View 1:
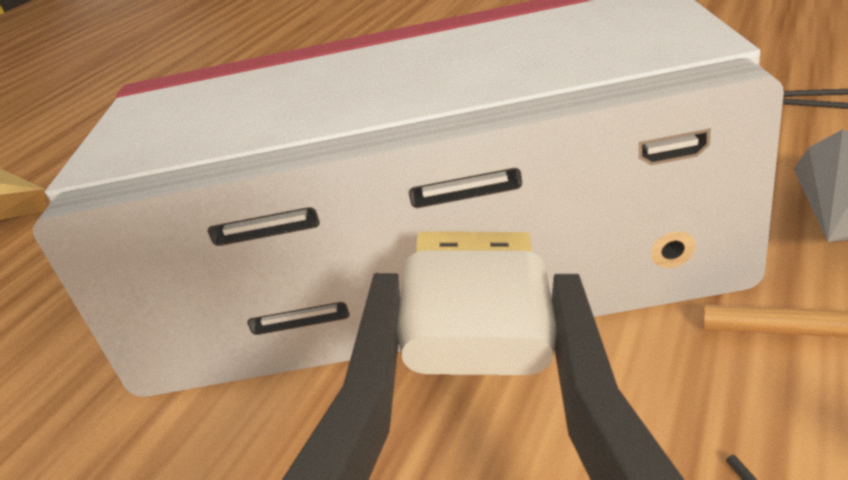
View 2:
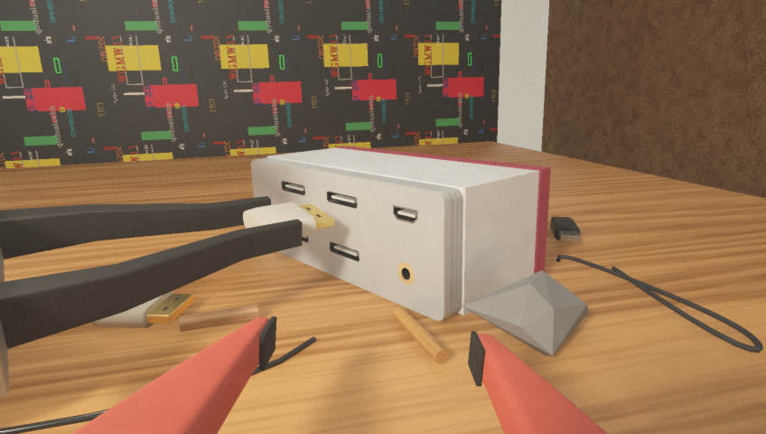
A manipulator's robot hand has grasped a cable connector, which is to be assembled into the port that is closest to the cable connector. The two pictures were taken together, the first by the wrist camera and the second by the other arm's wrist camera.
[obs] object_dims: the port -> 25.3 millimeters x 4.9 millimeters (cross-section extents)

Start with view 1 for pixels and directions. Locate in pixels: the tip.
(473, 239)

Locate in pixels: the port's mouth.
(465, 188)

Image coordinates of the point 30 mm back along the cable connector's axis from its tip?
(476, 329)

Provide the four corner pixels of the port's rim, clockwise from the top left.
(409, 189), (518, 168), (520, 186), (413, 207)

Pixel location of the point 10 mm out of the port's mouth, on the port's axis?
(470, 210)

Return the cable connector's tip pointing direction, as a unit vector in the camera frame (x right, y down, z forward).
[0.04, -0.56, 0.83]

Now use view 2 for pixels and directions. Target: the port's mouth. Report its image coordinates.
(341, 199)

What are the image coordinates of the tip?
(322, 214)

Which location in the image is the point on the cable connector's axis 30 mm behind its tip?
(267, 224)

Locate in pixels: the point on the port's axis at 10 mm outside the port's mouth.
(325, 202)

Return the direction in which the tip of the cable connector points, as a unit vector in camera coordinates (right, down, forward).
[0.81, -0.16, 0.57]

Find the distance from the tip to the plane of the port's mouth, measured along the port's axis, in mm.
12.4 mm

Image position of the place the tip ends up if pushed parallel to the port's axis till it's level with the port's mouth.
(341, 210)

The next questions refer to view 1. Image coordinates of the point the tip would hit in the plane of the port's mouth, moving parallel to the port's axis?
(467, 209)

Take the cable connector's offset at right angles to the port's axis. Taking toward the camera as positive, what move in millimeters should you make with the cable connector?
5.9 mm

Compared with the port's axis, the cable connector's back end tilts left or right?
Left

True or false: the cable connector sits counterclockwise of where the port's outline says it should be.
False.

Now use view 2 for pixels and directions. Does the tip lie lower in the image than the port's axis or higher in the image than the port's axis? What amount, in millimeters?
Lower, 5.5 mm

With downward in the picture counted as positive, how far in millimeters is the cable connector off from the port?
+5.5 mm

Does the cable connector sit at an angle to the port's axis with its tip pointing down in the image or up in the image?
Down

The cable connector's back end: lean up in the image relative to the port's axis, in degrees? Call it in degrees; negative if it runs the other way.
2
